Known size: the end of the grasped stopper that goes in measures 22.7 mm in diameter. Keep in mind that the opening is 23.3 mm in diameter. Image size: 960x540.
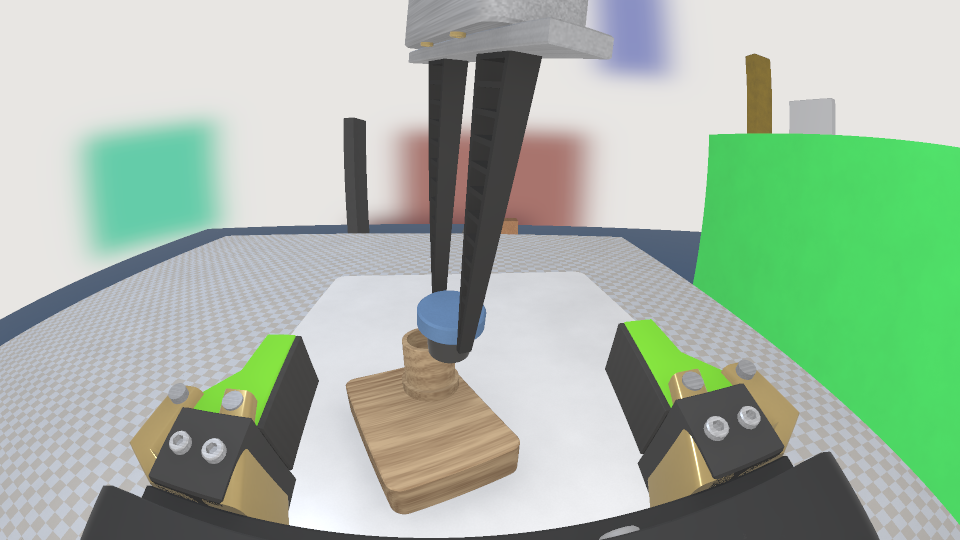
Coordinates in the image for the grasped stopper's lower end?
x=449, y=349
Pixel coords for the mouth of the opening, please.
x=428, y=338
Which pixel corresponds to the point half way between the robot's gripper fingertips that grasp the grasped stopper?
x=450, y=327
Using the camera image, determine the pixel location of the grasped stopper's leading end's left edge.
x=428, y=348
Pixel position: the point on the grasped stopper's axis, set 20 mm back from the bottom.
x=451, y=316
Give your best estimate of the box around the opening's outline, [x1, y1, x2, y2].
[406, 328, 449, 348]
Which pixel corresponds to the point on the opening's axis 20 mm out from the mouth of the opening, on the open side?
x=426, y=304
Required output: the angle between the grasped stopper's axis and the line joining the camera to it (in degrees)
48.7°
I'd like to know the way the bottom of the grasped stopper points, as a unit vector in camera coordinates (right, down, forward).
[-0.09, 0.88, 0.46]
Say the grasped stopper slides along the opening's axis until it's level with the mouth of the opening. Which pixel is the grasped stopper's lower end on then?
x=449, y=355
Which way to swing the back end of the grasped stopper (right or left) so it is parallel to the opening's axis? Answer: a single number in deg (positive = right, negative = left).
-3.6
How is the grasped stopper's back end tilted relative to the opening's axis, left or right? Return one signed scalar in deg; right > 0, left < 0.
3.6
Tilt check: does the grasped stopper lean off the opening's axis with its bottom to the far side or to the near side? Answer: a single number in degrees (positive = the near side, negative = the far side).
-11.3
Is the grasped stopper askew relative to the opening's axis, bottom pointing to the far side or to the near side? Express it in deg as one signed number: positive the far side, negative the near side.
11.3
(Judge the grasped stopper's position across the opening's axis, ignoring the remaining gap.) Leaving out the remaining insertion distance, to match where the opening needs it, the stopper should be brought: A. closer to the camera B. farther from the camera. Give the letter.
B
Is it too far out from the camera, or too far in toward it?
Too far in toward the camera, 19 mm.
